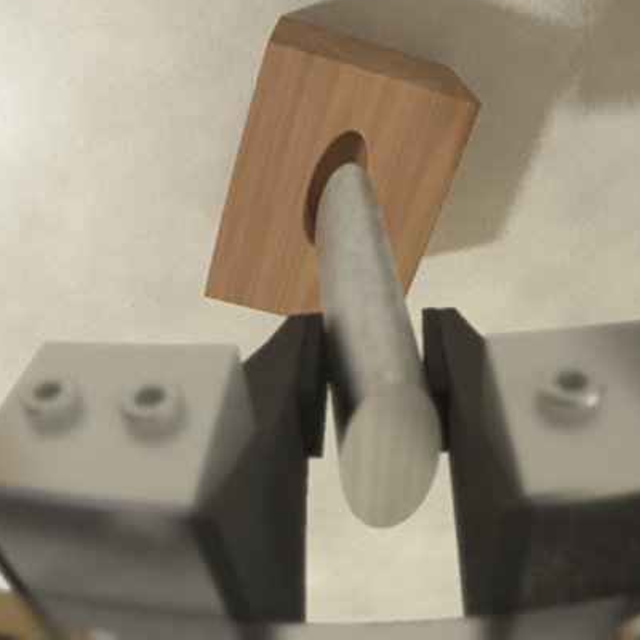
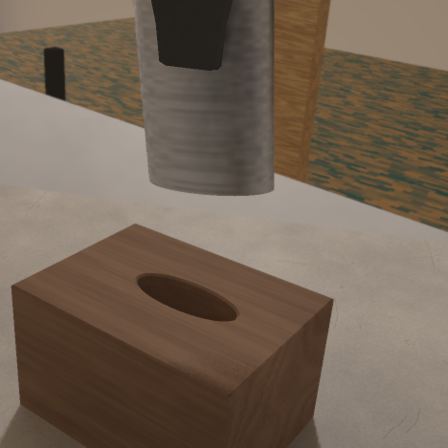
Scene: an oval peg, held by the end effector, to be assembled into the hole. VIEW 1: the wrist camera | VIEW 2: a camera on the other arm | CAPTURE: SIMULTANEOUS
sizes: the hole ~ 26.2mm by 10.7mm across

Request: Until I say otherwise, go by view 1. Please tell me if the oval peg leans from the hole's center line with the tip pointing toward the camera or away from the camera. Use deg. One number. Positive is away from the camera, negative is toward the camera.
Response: -6

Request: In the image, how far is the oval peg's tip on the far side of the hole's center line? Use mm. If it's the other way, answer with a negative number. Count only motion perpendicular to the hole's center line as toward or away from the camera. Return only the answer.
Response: -4

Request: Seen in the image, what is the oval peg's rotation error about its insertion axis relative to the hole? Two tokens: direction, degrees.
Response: anticlockwise 16
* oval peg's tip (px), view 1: (348, 236)
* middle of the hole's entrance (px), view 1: (336, 191)
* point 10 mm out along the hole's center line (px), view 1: (337, 212)
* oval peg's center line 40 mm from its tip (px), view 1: (383, 432)
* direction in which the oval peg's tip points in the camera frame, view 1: [-0.16, -0.46, 0.87]
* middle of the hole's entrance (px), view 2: (185, 295)
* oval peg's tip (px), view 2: (209, 183)
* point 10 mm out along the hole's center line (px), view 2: (187, 256)
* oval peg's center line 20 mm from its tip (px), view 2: (205, 84)
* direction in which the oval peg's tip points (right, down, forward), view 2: [0.08, 0.89, 0.46]
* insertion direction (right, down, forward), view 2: [-0.04, 0.90, 0.44]
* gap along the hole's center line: 28 mm
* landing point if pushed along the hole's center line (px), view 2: (201, 303)
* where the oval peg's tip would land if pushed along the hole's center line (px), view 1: (343, 172)

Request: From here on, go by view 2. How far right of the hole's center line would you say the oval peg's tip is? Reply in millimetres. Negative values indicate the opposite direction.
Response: 4

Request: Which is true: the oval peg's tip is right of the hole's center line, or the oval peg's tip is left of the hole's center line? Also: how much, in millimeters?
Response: right, 4 mm
